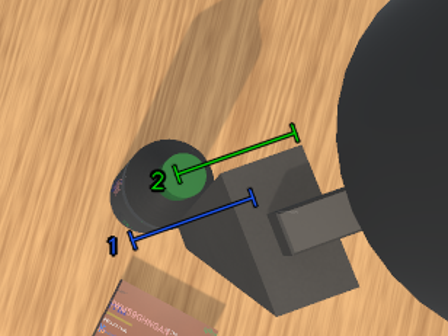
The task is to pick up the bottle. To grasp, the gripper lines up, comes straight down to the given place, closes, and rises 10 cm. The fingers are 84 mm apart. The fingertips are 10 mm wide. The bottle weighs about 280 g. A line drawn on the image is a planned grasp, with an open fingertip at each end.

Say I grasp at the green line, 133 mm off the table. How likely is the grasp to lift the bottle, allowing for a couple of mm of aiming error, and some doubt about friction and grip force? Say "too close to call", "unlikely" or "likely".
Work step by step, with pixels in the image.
Open fingertips: (177, 174) and (294, 132)
Way in: a finger hits the bottle at (181, 177).
Answer: unlikely
